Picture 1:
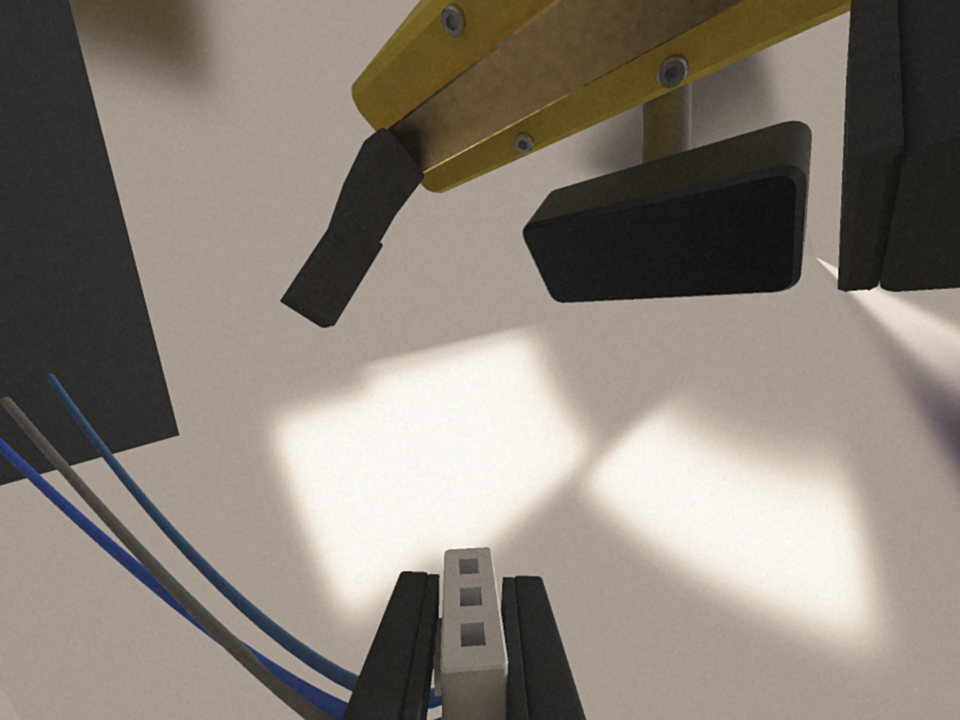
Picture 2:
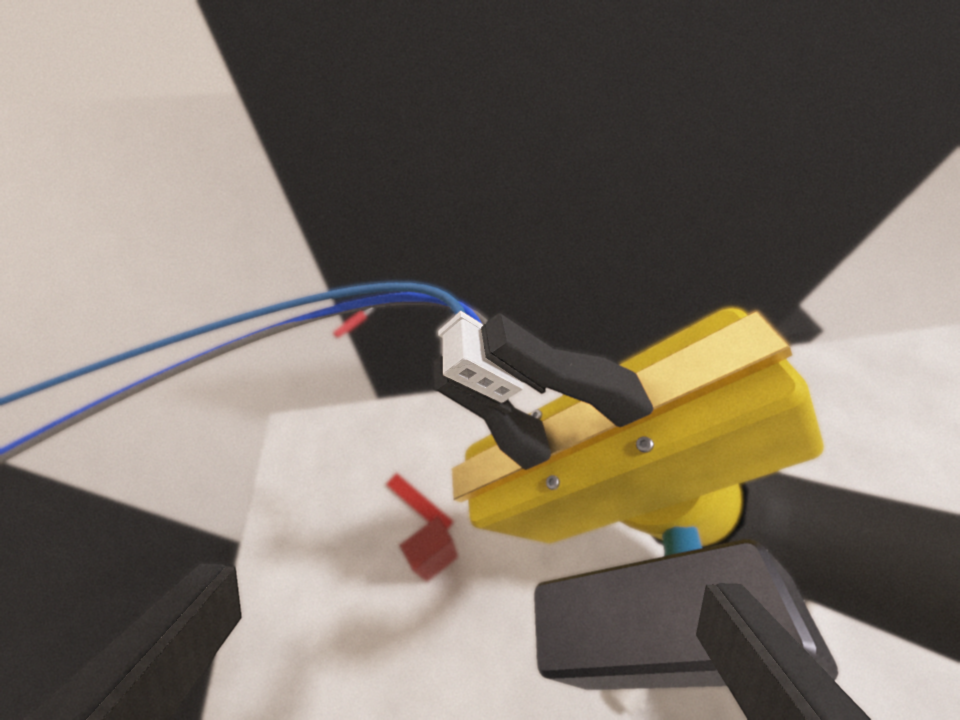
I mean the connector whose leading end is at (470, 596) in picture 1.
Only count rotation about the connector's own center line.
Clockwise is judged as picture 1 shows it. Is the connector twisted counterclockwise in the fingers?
Yes
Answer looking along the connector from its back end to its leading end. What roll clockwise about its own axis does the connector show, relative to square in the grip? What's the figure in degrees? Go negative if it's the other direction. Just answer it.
4.6
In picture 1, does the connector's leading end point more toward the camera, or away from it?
Toward
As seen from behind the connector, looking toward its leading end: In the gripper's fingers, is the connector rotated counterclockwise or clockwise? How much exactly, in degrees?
4.6 degrees clockwise
